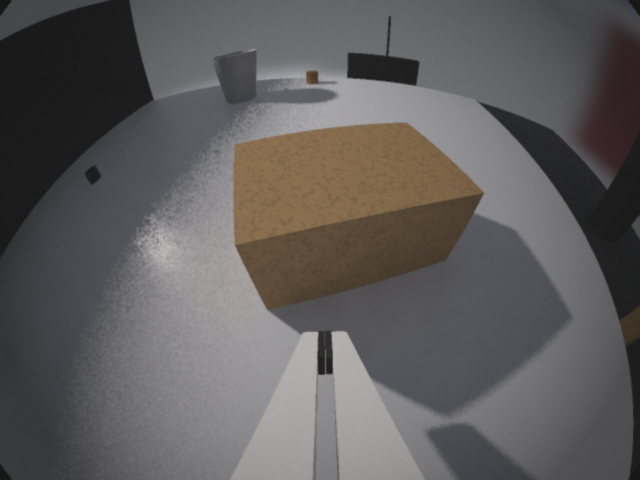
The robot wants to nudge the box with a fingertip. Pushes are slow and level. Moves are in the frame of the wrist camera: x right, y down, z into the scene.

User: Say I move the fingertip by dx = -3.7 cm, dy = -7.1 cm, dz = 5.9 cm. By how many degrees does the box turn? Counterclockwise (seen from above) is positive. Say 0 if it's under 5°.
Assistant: -40

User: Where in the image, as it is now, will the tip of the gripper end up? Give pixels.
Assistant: (264, 188)

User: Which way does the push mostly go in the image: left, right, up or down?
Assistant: up
